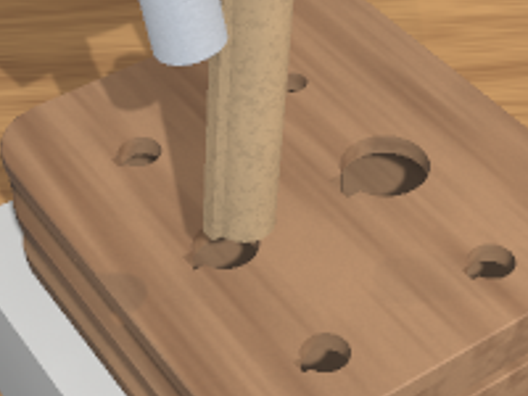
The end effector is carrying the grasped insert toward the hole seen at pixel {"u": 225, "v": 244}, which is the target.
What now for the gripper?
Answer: Tilt the grasped insert's rear end 6° left and 4° toward the camera, pivoting on its tip. Roll it 2° clockwise, as seen from its rear end. Shift the grasped insert 3.6 mm left and 11.7 mm away from the camera. Then slide it straight in.
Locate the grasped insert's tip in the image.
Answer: (243, 220)
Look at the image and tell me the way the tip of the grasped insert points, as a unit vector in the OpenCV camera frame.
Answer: [-0.06, 0.74, 0.66]
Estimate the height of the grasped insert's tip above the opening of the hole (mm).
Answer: 17.6 mm
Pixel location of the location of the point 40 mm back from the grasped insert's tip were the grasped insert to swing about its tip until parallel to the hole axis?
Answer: (229, 43)
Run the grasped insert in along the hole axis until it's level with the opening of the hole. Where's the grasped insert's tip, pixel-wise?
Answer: (247, 286)
